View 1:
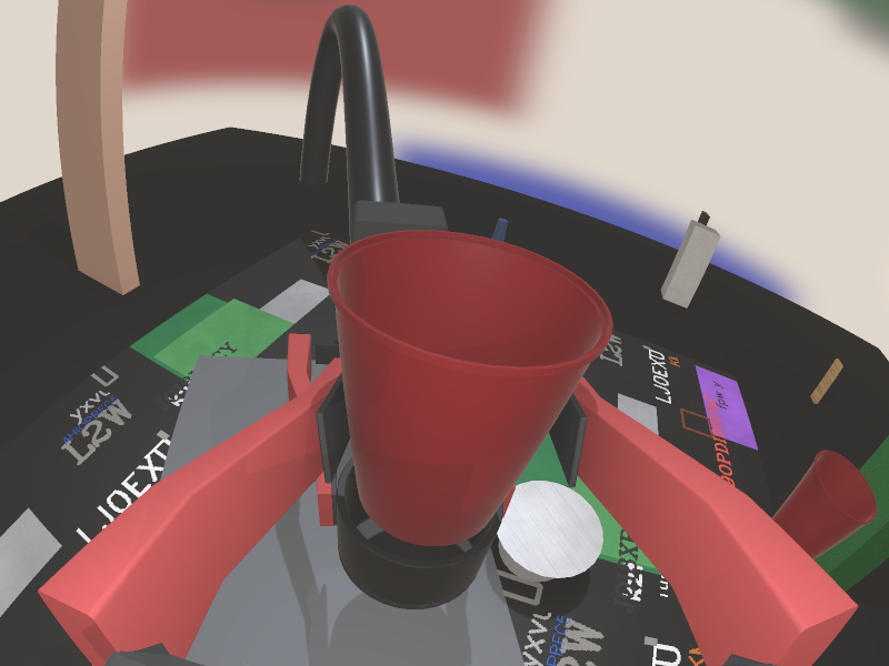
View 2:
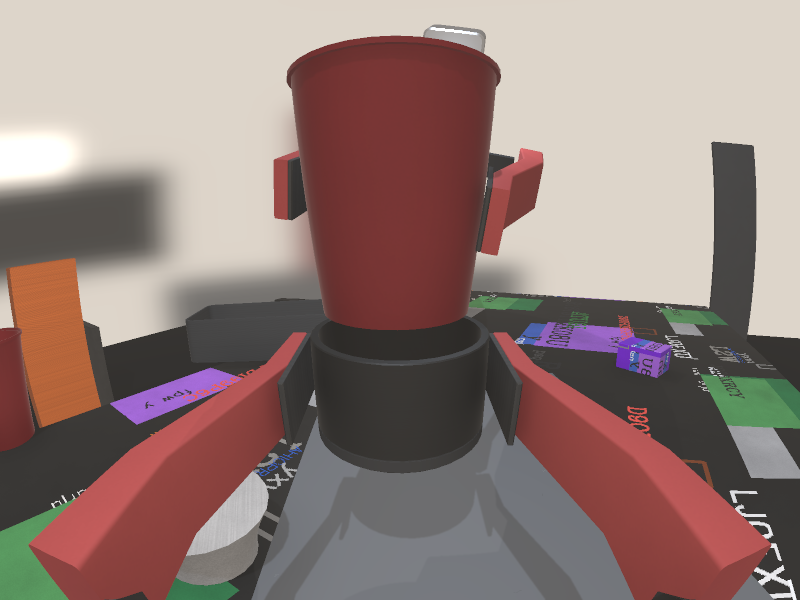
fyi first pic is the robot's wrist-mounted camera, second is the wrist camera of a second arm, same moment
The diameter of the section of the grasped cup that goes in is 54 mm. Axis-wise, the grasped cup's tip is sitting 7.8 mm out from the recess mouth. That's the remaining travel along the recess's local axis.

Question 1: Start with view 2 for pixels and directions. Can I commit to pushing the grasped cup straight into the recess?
Yes. It's lined up and straight, so slide it straight in.
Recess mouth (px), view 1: (421, 494)
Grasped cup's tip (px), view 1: (428, 486)
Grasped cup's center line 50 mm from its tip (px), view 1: (451, 387)
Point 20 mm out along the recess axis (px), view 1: (428, 461)
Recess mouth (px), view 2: (399, 329)
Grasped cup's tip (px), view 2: (396, 308)
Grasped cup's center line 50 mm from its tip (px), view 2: (394, 173)
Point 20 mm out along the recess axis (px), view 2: (399, 277)
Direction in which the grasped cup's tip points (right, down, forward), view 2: [0.01, 0.97, 0.24]
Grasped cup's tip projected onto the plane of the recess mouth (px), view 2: (396, 327)
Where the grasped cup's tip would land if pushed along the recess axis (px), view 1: (425, 498)
